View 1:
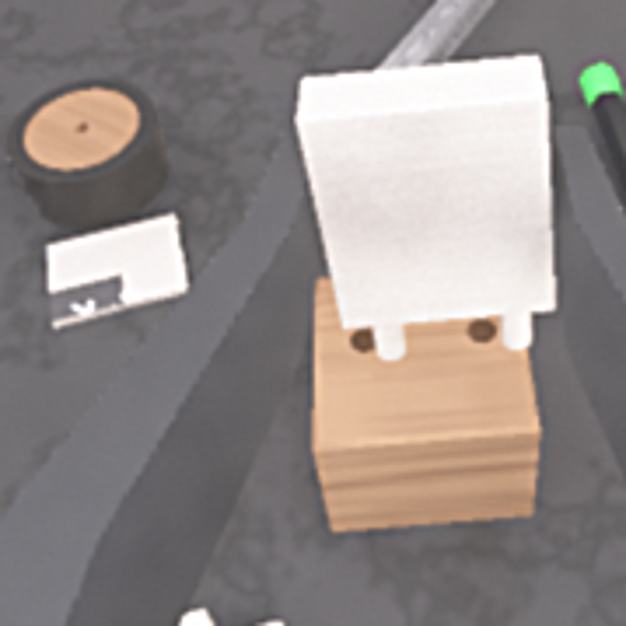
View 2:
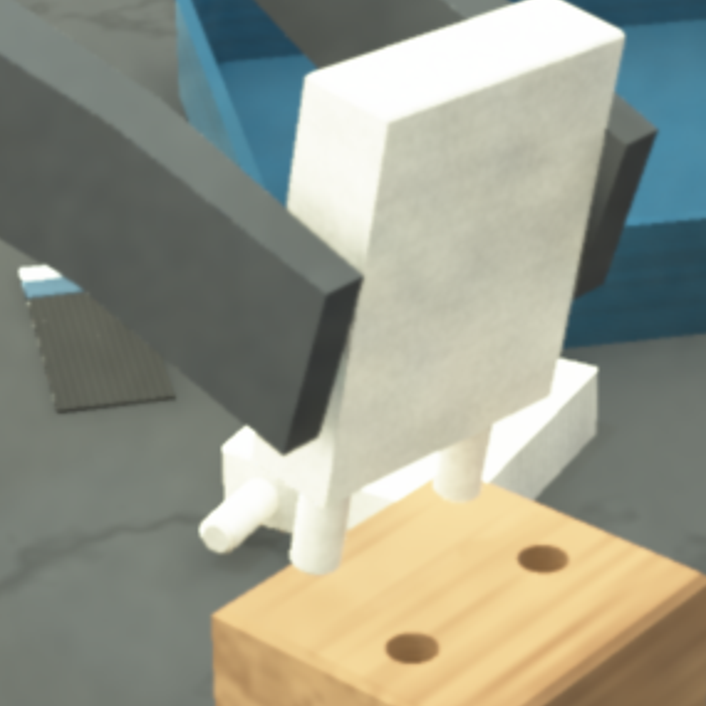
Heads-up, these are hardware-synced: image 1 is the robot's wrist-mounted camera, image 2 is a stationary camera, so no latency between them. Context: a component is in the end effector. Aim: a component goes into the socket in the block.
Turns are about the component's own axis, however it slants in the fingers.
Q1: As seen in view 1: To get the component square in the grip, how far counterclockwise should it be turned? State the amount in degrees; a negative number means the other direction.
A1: -1.6
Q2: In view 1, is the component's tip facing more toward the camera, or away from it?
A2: away
